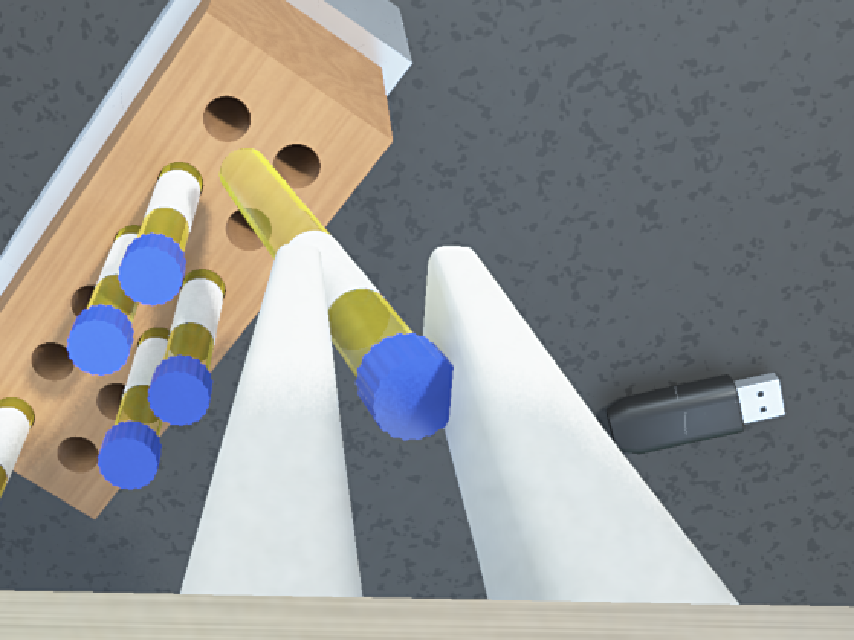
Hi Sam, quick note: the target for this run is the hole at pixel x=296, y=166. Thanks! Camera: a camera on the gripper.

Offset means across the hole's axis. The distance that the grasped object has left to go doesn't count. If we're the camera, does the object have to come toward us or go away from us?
away from us
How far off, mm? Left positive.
9 mm
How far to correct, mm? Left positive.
-9 mm
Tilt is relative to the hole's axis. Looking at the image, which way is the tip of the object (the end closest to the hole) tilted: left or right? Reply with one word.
left
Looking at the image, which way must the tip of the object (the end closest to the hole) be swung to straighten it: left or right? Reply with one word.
right
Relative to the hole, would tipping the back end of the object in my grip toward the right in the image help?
No
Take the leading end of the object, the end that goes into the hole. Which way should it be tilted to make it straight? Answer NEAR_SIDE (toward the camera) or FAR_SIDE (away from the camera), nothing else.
NEAR_SIDE
